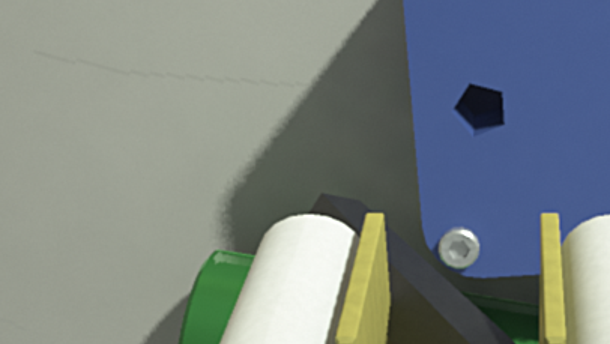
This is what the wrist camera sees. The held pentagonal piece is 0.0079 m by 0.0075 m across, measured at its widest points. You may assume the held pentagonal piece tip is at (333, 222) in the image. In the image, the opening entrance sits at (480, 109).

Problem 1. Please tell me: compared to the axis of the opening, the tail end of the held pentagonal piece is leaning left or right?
right
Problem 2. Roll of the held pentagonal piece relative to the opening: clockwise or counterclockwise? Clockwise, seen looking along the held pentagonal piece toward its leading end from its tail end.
clockwise
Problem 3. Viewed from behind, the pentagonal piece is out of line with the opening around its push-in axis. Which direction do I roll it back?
Counterclockwise
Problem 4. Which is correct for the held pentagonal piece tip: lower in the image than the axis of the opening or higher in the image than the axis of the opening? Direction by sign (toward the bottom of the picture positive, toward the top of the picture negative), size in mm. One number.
6.7
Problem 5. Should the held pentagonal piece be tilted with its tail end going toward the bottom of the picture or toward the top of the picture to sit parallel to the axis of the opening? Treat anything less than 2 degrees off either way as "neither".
neither
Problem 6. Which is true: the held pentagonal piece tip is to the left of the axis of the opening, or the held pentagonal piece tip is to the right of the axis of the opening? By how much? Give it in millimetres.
left, 17.3 mm
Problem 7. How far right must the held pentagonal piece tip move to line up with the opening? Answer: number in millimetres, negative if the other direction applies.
17.3
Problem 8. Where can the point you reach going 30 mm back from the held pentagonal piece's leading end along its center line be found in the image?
(414, 309)
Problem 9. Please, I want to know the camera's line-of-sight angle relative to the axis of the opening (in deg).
11 degrees
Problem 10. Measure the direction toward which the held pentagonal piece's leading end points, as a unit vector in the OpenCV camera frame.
[-0.41, -0.23, 0.88]
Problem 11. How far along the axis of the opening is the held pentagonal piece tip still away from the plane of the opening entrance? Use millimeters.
Unclear from nearly end-on: about 29 to 46 mm. A look from the side would help.
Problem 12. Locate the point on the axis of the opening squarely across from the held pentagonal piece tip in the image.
(477, 167)
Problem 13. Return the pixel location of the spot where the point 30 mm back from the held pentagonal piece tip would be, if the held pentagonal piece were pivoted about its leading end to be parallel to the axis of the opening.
(284, 321)
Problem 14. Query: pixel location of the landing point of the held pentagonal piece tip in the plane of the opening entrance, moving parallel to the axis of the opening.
(367, 153)
